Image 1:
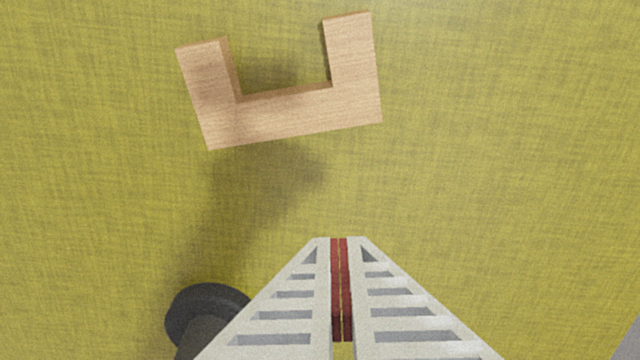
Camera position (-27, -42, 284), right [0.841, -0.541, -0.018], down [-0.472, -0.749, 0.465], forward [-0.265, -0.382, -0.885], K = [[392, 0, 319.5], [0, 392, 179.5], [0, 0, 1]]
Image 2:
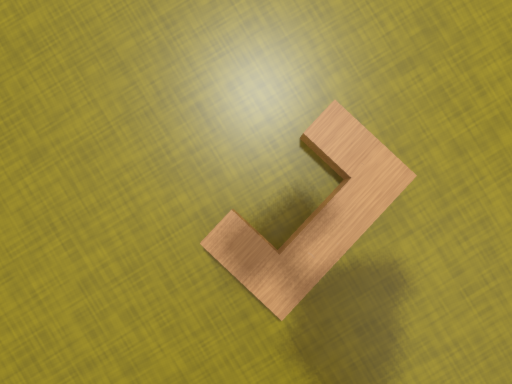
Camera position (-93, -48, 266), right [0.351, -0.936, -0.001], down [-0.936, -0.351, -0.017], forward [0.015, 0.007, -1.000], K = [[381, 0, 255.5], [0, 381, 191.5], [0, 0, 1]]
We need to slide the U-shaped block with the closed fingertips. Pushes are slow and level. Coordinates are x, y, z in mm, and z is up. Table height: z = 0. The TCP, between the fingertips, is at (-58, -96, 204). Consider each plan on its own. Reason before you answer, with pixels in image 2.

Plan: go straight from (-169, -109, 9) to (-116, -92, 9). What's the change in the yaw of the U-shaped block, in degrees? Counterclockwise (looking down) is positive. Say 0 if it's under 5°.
Center of mass: (313, 215)
Path: (301, 335) to (305, 252)
Looking along the push, its line passes 4 mm left of the center of mass.
The fingertip meets that side 50° from head-on, so it slides along it, and the force ends up left of the center of mass.
That turns it clockwise.
Answer: -10

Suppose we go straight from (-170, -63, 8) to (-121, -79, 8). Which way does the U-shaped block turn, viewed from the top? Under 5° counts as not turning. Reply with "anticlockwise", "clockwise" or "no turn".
Center of mass: (313, 215)
Path: (236, 312) to (283, 252)
The line of the push goes through the center of mass.
That leaves almost no lever to turn it.
Answer: no turn

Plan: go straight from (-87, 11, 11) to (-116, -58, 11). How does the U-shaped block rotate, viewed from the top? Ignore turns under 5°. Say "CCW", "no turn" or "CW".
Center of mass: (313, 215)
Path: (177, 159) to (257, 234)
Looking along the push, its line passes 35 mm right of the center of mass.
Pushing on the right turns it counterclockwise.
Answer: CCW

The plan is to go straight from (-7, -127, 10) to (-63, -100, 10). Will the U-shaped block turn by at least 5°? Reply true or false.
Center of mass: (313, 215)
Path: (410, 118) to (344, 183)
Looking along the push, its line passes 1 mm right of the center of mass.
That leaves almost no lever to turn it.
Answer: false
